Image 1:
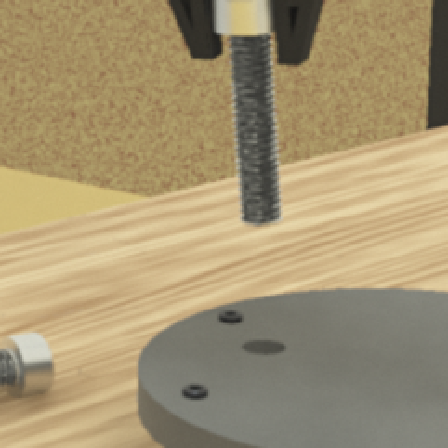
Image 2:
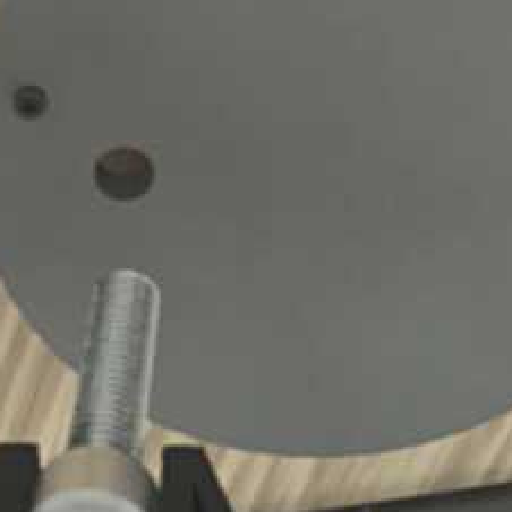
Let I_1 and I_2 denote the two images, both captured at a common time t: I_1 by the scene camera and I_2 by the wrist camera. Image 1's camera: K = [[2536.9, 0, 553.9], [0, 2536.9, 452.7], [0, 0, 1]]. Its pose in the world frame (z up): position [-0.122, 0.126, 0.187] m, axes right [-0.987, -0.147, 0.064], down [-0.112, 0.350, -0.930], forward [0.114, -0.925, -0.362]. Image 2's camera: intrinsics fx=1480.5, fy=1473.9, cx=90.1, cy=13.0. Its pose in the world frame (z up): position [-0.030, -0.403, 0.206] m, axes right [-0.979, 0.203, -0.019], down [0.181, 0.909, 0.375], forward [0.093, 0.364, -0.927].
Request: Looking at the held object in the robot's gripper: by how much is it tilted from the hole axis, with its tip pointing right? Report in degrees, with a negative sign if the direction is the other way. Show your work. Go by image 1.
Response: Tip at (261, 221)
30 mm back along its center line: (250, 57)
If it were straight, that would be at (265, 58)
The difference has a component of 14.1 px left
At about 5.68 px/mm, that's 14.1 / 5.68 = 2.5 mm
Its back end leans asin(2.5 / 30) = 5° that way, so its tip points right
So: 5

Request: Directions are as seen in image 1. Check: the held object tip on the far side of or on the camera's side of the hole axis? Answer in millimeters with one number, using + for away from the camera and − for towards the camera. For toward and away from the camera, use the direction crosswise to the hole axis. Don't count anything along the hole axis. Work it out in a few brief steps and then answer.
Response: Image 1: tip at (261, 221), hole at (263, 347)
Image 2: tip at (126, 296), hole at (124, 174)
Let g be the gap along the axis, d the offset away from image 1's camera, and s the offset to the right in image 1
s ≈ -1.0 mm
In image 1 it looks 22.8 mm out along the axis: 0.94 g + 0.33 d = 22.8
In image 2 it looks 14.5 mm out along the axis: 0.47 g - 0.8 d - 0.37 s = 14.5
Solving: g = 25.2 mm, d = -2.8 mm
So: -2.8

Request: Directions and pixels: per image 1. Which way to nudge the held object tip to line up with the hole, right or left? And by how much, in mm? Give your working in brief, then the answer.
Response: Tip at (261, 221), hole at (263, 347)
Gap along the axis ≈ 25.1 mm
Pushed straight in, it lands at (258, 352)
Its miss has a component of 5.6 px left
Scale that way ≈ 5.42 px/mm
Offset = 5.6 / 5.42 = 1.0 mm
So: 1.0 mm right
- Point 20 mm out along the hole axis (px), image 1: (266, 244)
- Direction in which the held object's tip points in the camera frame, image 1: [0.02, 0.94, 0.35]
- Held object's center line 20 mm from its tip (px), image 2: (111, 401)
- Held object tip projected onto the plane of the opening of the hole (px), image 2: (126, 193)

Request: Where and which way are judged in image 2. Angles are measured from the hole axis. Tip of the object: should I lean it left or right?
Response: Left.

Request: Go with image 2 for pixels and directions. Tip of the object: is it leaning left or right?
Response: Right.
